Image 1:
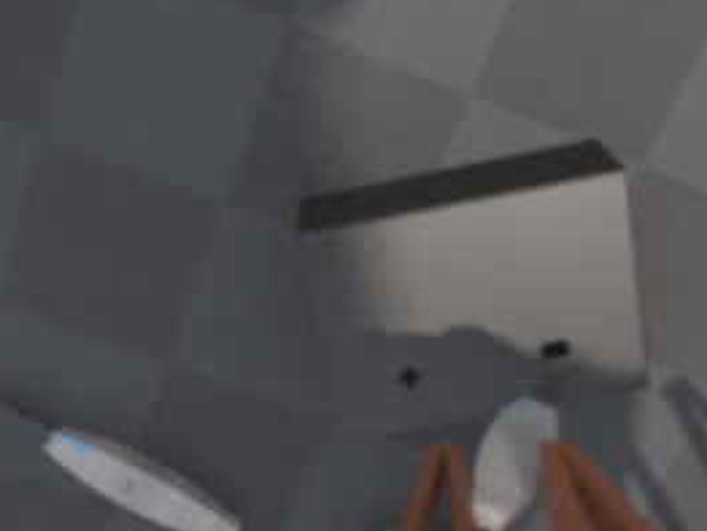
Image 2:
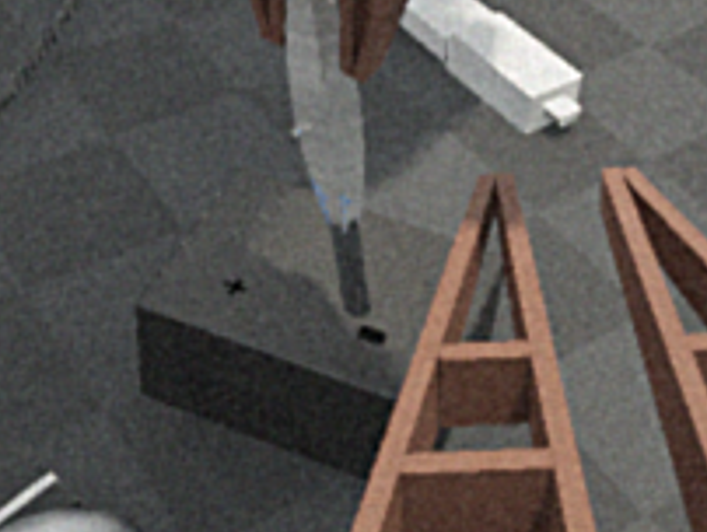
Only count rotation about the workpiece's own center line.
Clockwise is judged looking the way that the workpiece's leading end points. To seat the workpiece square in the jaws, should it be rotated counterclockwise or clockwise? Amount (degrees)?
counterclockwise, 19°

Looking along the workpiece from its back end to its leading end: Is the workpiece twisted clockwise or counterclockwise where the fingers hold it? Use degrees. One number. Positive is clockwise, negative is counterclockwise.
19
